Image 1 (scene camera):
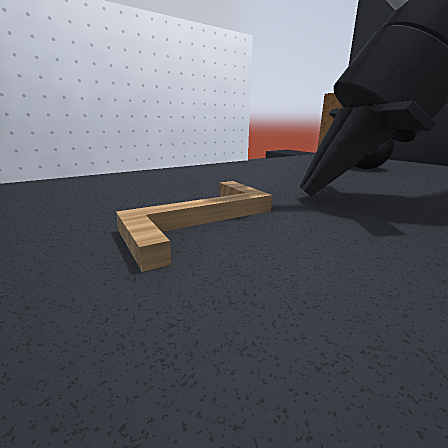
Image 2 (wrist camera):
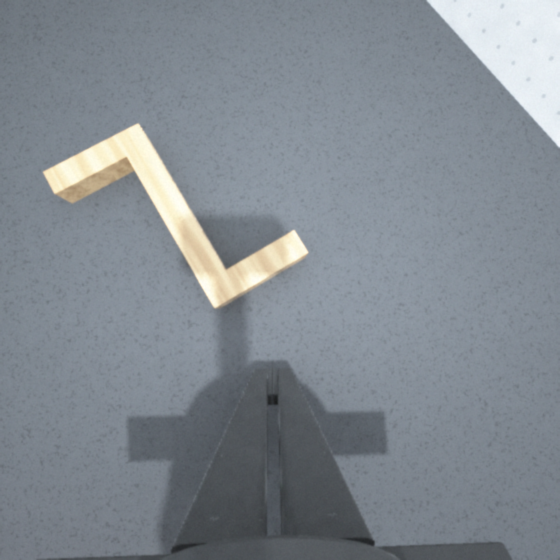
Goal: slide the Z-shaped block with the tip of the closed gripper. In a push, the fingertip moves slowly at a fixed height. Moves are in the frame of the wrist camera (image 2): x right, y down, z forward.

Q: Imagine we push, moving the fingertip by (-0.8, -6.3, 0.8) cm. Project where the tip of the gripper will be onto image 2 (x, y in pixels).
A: (258, 253)

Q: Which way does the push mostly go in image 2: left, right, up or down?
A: up

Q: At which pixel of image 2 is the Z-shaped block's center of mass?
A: (178, 216)

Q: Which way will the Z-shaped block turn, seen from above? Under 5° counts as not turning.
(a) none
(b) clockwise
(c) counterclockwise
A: c
